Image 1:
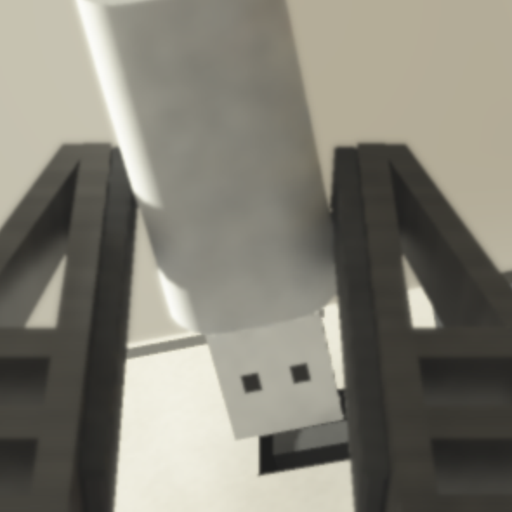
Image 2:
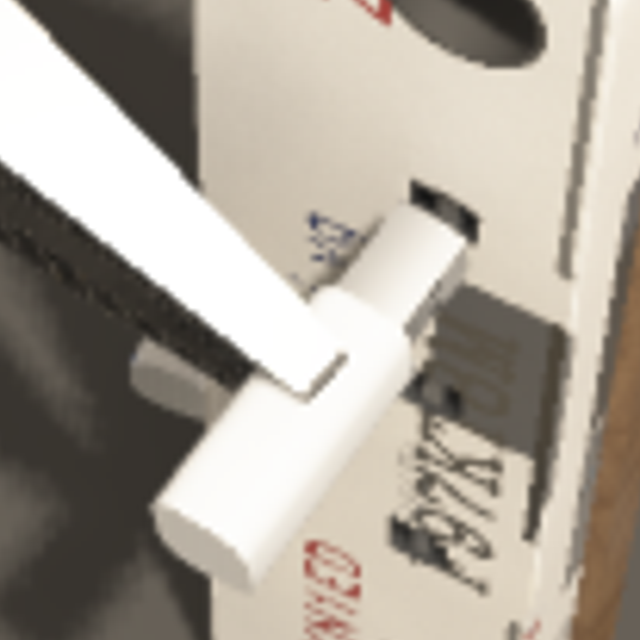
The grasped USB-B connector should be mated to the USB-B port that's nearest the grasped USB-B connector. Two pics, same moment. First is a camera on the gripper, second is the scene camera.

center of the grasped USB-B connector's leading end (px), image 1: (284, 394)
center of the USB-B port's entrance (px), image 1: (311, 429)
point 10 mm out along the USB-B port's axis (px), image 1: (279, 325)
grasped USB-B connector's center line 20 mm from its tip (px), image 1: (232, 190)
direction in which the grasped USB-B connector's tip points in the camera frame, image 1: [0.19, 0.85, 0.49]
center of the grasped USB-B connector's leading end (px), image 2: (437, 236)
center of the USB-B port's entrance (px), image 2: (444, 216)
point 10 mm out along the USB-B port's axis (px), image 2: (396, 295)
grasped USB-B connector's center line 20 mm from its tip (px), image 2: (319, 393)
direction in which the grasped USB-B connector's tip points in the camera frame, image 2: [0.55, -0.72, 0.42]
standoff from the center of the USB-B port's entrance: 3.1 mm
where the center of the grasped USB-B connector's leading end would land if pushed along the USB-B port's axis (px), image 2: (451, 211)
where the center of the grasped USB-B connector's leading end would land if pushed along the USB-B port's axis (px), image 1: (294, 425)

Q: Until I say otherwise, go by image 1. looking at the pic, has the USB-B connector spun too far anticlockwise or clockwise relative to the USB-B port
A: anticlockwise

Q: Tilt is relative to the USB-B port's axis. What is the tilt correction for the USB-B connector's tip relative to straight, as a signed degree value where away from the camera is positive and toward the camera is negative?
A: -7°

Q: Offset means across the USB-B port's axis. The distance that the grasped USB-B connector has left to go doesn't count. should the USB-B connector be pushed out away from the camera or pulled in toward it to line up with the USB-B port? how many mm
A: pulled in toward the camera, 1.0 mm

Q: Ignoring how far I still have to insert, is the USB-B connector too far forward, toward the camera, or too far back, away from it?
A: It's too far back.

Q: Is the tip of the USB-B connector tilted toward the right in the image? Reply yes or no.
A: no

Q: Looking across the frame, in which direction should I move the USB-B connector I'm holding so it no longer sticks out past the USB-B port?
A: To the right.

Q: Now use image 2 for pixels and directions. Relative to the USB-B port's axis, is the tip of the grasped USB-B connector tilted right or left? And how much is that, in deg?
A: 5 degrees right

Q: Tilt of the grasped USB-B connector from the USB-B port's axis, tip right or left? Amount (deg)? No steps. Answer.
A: 5 degrees right

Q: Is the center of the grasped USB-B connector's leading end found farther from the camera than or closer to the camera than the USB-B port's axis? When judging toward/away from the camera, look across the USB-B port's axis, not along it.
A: closer
